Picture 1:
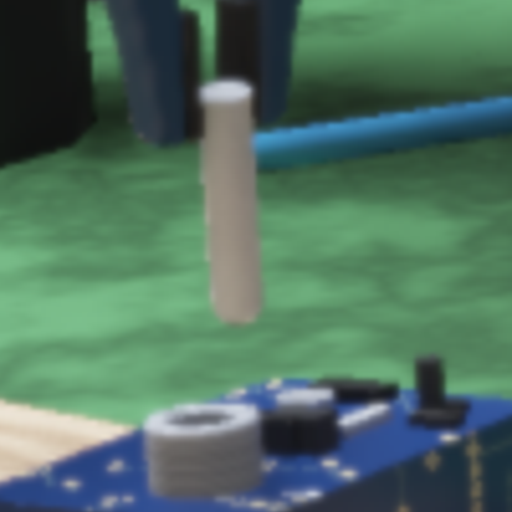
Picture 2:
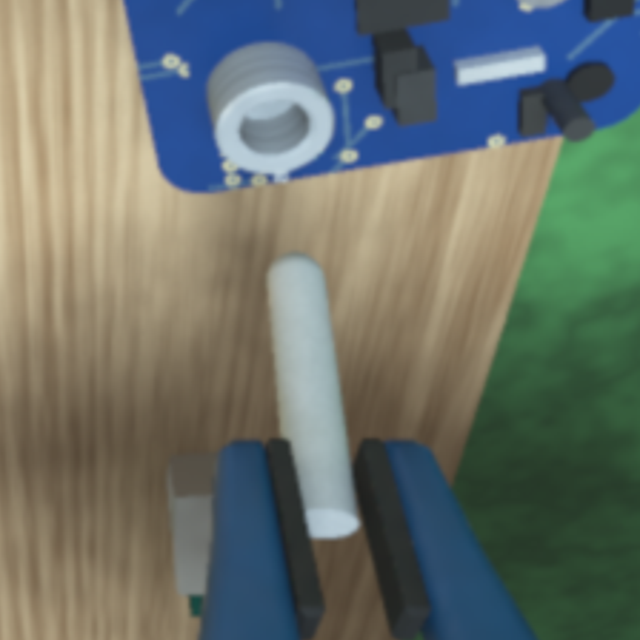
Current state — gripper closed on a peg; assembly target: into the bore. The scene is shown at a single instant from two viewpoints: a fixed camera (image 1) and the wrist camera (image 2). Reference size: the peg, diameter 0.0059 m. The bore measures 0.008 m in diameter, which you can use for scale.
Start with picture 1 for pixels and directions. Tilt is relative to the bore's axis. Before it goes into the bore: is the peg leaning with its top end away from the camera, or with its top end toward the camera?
toward
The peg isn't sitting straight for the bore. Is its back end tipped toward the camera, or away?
Toward
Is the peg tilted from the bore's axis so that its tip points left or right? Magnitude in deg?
Left, 1°
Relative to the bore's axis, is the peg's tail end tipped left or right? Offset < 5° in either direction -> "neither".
neither
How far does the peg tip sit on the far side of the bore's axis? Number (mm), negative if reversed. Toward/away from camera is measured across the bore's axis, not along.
-5.7
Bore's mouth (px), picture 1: (201, 416)
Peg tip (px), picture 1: (239, 323)
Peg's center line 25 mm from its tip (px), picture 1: (225, 117)
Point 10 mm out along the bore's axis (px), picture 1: (194, 332)
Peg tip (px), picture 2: (293, 257)
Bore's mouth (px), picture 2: (275, 131)
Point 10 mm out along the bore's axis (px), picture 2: (294, 193)
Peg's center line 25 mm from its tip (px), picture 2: (319, 488)
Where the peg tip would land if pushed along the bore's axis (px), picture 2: (271, 181)
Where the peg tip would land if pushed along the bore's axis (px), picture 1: (247, 424)
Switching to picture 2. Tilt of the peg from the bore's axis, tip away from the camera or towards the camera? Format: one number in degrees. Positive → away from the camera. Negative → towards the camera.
-6
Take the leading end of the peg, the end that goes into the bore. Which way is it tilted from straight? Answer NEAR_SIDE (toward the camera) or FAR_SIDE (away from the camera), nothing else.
NEAR_SIDE
